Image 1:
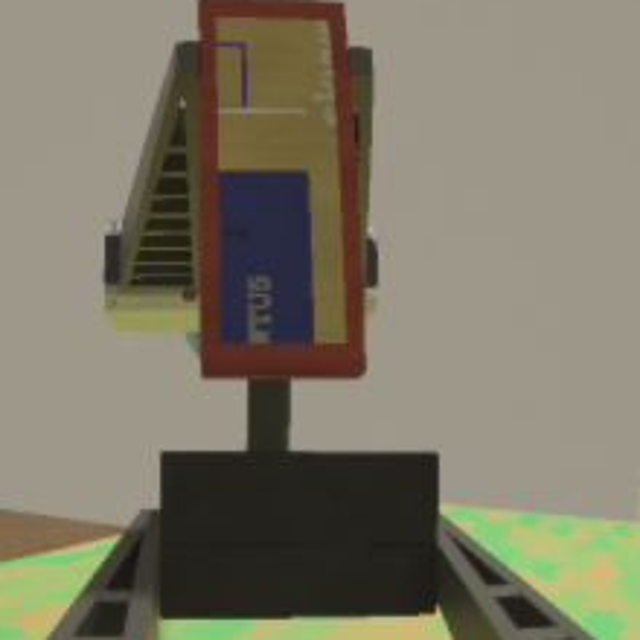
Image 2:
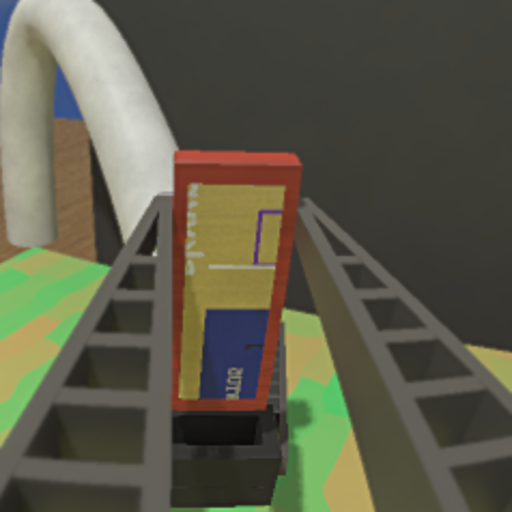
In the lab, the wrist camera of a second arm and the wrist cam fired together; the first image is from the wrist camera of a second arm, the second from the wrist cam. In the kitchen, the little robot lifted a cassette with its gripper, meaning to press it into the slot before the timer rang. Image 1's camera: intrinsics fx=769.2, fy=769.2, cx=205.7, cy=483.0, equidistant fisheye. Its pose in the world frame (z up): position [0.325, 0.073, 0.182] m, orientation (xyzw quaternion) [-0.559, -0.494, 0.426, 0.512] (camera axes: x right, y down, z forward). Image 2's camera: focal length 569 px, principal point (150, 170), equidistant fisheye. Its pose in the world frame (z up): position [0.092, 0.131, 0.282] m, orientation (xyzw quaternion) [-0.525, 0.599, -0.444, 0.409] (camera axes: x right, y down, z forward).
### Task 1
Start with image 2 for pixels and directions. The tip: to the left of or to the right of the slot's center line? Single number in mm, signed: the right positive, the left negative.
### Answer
2
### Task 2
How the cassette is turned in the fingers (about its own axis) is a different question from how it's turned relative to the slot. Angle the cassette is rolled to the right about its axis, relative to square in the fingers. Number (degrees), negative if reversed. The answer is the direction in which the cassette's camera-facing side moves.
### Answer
0
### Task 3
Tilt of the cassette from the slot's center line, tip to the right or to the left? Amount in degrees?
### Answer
0°
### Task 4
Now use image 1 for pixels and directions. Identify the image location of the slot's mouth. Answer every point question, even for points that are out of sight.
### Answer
(294, 452)
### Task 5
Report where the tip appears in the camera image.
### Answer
(282, 377)
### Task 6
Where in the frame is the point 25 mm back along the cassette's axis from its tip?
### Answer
(278, 225)
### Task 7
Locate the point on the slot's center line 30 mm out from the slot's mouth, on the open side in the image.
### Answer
(291, 264)
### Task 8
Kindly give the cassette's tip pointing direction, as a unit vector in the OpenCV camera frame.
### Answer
[0.01, 1.00, 0.01]
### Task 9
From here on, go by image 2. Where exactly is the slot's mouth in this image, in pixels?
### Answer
(205, 430)
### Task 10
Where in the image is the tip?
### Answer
(215, 403)
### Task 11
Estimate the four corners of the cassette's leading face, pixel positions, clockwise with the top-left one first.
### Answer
(168, 396), (260, 396), (262, 410), (168, 410)
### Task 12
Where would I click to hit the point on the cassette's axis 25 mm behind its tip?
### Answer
(223, 330)
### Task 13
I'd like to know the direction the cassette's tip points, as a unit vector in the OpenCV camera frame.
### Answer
[-0.01, 0.93, 0.37]
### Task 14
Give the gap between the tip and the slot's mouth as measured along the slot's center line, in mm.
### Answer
12
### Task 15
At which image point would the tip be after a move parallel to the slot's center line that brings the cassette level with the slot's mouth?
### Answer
(212, 433)
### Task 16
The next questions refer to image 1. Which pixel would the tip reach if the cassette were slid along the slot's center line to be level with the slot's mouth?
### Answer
(282, 453)
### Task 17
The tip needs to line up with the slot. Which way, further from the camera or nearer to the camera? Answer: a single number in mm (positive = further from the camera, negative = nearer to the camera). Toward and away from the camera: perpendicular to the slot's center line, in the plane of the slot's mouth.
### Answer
-1
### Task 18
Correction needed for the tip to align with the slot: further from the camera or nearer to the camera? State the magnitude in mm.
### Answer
1 mm nearer
